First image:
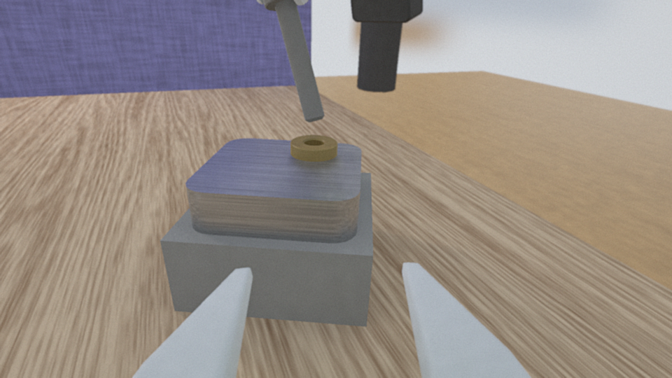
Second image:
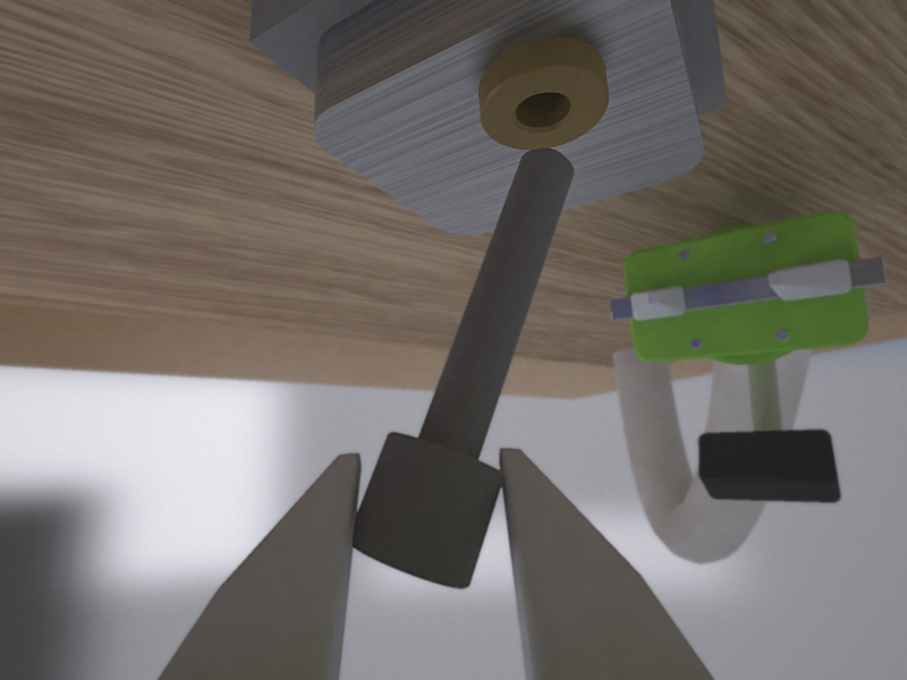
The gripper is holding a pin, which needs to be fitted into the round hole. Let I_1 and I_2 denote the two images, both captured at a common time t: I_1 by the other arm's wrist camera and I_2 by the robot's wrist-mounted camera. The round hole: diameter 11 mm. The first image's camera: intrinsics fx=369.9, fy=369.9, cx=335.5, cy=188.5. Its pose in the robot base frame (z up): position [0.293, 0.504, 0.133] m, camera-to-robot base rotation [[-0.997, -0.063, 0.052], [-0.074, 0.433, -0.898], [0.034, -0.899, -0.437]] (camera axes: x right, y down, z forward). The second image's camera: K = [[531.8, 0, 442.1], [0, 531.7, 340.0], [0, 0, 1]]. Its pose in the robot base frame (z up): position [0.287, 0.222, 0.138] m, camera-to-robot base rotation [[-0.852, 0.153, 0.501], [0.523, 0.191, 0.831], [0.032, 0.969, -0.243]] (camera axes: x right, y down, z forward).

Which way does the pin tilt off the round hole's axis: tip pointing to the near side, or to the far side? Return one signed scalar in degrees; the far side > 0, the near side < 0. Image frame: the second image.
+8

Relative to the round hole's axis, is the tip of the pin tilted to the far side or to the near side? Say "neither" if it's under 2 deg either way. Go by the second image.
far side
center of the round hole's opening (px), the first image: [314, 141]
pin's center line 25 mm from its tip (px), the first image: [303, 73]
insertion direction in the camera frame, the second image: [-0.03, -0.97, 0.24]
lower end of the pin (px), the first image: [315, 120]
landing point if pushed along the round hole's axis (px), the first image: [315, 141]
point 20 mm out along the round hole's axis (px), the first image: [314, 105]
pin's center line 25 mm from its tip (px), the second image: [510, 271]

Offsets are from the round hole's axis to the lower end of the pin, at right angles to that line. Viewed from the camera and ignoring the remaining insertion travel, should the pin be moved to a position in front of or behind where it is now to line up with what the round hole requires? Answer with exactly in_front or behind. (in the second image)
behind

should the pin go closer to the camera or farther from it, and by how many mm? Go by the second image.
farther from the camera, 0.9 mm
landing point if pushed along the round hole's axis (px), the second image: [544, 110]
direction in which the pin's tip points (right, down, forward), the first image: [0.25, 0.95, 0.19]
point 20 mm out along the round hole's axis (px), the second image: [551, 203]
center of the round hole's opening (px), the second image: [543, 113]
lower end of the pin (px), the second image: [549, 160]

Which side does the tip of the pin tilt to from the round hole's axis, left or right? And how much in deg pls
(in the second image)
20 deg right

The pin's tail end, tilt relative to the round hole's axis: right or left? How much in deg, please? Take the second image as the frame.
20 deg left

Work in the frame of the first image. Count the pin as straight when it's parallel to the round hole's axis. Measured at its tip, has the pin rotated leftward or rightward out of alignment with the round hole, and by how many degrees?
Rightward, 15°

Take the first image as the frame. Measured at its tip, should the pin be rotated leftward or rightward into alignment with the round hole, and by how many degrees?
Leftward, 15°
